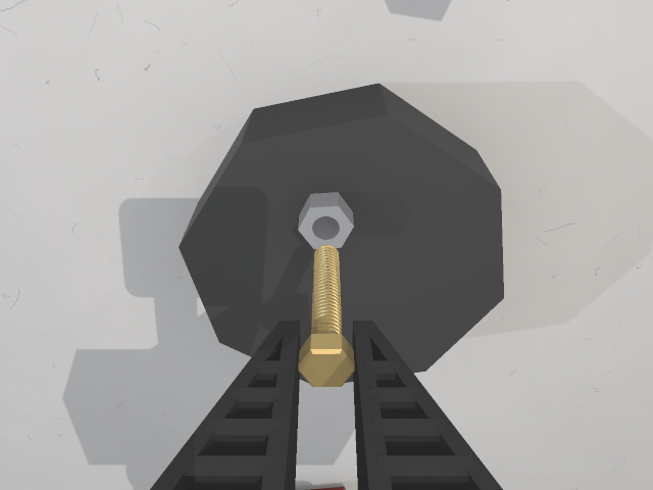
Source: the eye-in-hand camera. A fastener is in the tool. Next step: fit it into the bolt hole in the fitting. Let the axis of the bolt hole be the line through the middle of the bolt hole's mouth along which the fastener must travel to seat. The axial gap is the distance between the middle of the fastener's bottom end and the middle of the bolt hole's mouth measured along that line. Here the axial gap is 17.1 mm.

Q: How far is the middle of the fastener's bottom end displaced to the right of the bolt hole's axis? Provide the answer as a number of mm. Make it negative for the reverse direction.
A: 0
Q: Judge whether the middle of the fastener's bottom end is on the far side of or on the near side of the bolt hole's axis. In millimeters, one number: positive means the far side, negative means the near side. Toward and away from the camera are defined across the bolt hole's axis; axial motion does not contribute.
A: -3
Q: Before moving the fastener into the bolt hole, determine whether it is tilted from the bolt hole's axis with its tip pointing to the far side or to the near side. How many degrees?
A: 0.0°
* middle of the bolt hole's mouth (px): [325, 228]
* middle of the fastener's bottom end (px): [326, 254]
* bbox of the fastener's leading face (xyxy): [314, 244, 338, 264]
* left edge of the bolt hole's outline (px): [312, 228]
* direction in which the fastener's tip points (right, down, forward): [0.00, -0.54, 0.84]
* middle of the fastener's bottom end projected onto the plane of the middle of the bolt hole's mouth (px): [326, 218]
